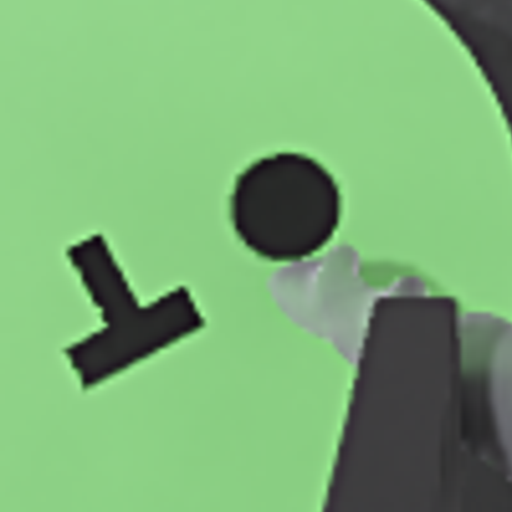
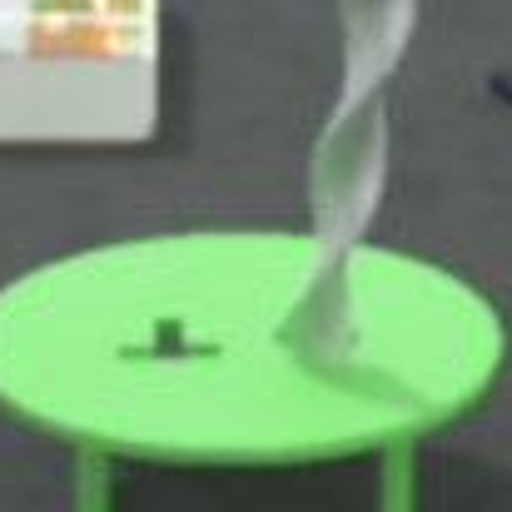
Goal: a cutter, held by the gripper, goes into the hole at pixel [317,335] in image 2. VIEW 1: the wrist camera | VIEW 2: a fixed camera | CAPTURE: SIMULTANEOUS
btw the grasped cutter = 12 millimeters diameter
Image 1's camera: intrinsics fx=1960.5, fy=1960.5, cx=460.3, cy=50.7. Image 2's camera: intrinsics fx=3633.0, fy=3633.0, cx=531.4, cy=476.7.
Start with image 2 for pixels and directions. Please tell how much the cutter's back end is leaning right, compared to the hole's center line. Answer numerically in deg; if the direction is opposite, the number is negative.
9.5
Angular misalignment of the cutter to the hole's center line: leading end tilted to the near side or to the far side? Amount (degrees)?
3.0 degrees to the far side
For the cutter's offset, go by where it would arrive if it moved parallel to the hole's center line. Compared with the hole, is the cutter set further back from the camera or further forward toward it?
Further forward
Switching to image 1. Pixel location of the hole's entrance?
[287, 208]
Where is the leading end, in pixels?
[313, 278]
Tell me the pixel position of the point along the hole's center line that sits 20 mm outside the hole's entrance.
[293, 229]
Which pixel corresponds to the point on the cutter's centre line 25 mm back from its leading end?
[361, 307]
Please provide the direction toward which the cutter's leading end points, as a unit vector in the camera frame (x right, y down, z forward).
[-0.29, -0.02, 0.96]
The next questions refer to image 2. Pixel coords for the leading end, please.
[313, 350]
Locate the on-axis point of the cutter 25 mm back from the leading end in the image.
[338, 214]
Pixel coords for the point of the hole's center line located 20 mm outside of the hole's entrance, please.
[317, 224]
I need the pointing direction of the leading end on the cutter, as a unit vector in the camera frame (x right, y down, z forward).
[-0.19, 0.86, 0.47]
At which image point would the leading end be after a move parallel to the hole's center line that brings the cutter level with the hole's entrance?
[313, 358]
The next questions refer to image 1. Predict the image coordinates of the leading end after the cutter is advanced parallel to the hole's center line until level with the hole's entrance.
[312, 277]
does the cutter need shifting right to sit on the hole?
no
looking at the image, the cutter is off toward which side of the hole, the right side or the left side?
the right side
